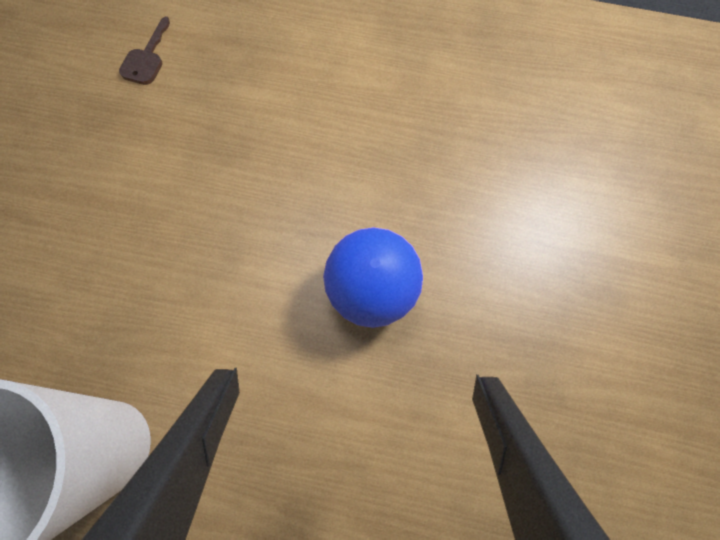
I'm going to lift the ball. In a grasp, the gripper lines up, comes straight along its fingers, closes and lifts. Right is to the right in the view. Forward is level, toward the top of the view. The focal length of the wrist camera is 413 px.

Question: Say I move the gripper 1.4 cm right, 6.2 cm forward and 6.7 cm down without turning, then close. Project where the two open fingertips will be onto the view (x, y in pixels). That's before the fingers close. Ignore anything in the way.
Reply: [308, 261] and [456, 265]

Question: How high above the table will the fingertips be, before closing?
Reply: 3.7 cm

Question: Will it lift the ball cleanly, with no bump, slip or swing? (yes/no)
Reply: yes

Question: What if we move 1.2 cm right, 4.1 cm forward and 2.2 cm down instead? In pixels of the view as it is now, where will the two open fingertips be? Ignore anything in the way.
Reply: [289, 277] and [480, 283]

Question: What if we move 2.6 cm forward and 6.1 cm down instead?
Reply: [276, 327] and [436, 332]

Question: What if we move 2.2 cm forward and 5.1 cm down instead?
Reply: [272, 334] and [440, 338]

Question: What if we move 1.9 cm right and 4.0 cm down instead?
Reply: [308, 382] and [491, 387]

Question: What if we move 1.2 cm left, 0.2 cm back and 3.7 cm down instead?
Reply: [233, 387] and [421, 392]

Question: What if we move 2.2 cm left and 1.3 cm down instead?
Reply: [187, 380] and [404, 386]

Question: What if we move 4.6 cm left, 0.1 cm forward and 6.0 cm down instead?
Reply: [175, 380] and [341, 385]

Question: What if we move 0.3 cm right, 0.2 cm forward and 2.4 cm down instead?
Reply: [264, 376] and [465, 381]
